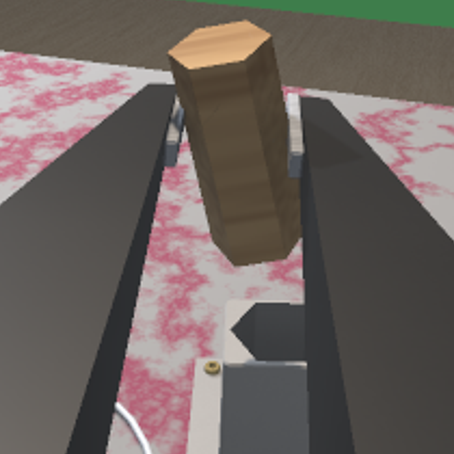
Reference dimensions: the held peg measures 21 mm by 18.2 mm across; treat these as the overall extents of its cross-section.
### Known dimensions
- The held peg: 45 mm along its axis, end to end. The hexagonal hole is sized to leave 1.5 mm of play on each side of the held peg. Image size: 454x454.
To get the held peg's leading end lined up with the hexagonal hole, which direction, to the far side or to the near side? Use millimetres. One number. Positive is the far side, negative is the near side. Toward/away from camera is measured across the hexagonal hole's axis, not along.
8.7
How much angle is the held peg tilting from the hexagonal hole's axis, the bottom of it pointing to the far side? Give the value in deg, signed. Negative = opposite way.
10.3
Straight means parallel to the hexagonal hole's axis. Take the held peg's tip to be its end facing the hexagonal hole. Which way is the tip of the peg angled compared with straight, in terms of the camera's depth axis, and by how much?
Away from the camera, 10.3°
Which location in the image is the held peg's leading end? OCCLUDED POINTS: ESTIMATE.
(260, 233)
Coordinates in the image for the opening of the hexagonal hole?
(283, 330)
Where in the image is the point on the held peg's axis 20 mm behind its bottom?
(242, 152)
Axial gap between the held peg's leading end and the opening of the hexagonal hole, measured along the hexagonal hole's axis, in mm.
27.6 mm
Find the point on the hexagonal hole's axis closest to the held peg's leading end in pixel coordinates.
(289, 215)
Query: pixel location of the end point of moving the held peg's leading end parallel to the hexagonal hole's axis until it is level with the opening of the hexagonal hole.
(254, 354)
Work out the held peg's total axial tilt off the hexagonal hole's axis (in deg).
16.2°
